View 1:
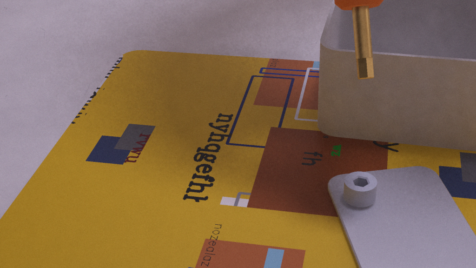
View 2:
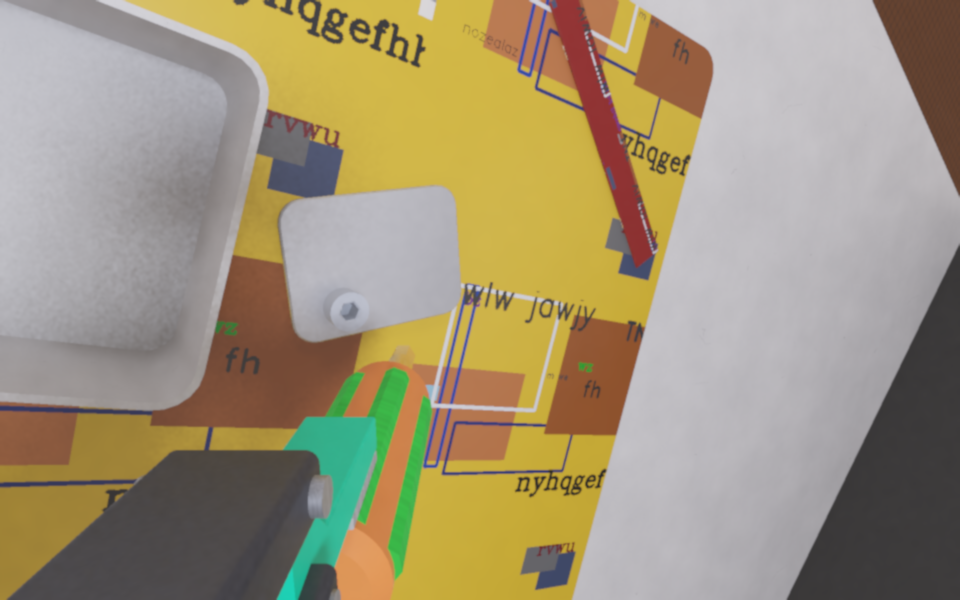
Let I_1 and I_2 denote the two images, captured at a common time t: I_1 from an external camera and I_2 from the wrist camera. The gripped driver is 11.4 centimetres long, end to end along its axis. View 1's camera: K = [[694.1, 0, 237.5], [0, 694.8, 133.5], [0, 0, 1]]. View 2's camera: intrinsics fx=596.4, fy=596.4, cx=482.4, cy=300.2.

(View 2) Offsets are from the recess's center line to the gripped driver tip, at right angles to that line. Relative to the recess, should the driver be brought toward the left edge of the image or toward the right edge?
It should be brought toward the right edge.
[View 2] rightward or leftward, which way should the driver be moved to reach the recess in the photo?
rightward
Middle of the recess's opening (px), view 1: [360, 181]
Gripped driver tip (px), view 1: [365, 78]
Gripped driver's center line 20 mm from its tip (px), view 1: [362, 37]
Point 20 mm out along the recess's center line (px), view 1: [363, 150]
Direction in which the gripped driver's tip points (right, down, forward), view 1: [0.08, 1.00, 0.04]
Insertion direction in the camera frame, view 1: [0.03, 0.83, 0.56]
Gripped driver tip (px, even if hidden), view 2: [403, 354]
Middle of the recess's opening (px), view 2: [350, 312]
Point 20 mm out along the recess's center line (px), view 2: [367, 323]
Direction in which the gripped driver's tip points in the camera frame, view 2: [0.00, -0.26, 0.97]
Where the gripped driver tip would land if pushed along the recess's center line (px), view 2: [344, 314]
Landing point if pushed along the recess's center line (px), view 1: [358, 178]
